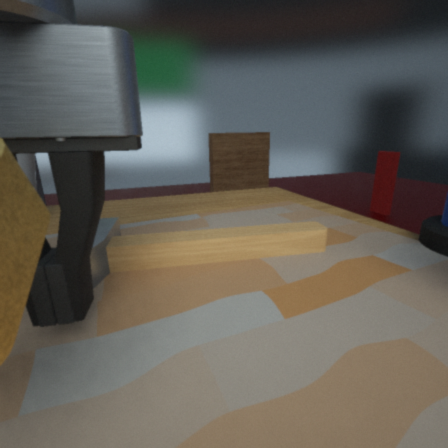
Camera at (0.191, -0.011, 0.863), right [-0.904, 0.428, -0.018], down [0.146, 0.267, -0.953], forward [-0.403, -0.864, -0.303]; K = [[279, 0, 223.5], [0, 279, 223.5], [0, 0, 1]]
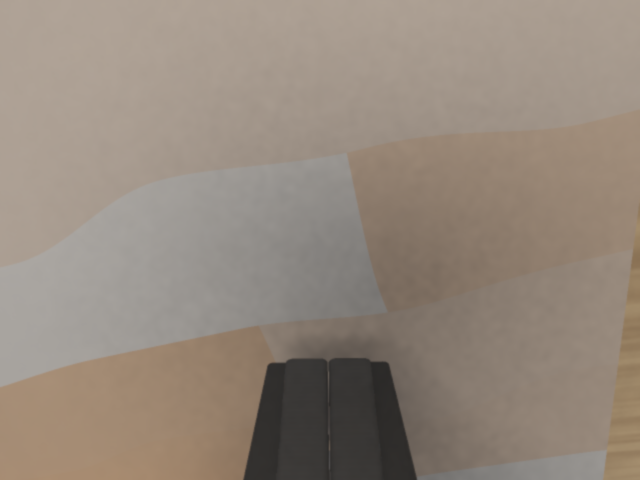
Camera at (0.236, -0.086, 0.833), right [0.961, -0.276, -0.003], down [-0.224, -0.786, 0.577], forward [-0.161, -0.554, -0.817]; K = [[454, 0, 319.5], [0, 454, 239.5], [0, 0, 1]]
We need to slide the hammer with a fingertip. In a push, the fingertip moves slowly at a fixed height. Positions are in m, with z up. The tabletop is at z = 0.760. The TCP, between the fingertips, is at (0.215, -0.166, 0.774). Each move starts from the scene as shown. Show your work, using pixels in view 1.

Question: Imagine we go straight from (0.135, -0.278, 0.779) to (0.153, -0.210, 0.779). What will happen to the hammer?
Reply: Center of mass: (107, 249)
Path: (162, 225) to (160, 252)
Looking along the push, its line passes 0.045 m left of the center of mass.
Pushing on the left turns it clockwise.
Answer: It slides, and turns clockwise by about 45° (seen from above).

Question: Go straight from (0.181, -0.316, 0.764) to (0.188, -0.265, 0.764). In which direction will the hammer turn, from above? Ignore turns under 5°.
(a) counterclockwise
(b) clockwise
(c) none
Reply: Center of mass: (107, 249)
Path: (111, 234) to (108, 252)
Looking along the push, its line passes 0.002 m right of the center of mass.
That leaves almost no lever to turn it.
Answer: c
